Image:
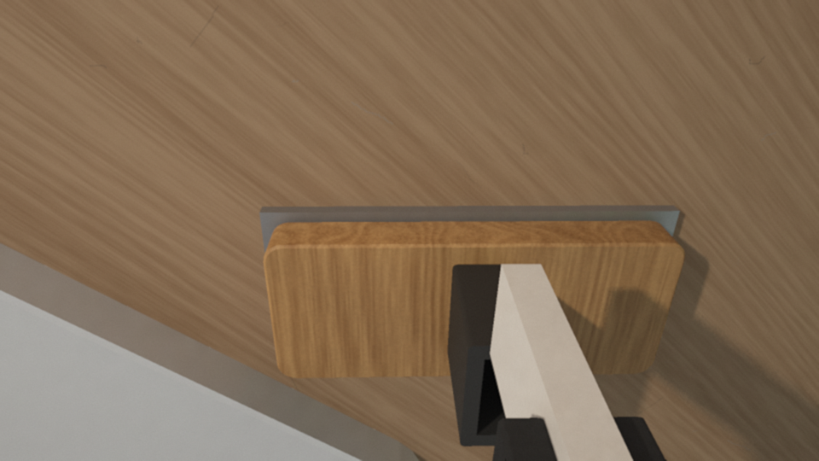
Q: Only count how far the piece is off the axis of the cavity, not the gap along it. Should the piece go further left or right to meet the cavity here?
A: left

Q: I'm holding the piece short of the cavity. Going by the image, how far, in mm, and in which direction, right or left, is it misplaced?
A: 6.9 mm, right

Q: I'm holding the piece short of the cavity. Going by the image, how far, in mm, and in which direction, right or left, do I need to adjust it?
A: 6.9 mm, left

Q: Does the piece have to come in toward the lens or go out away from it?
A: out

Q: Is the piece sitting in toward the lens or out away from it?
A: in
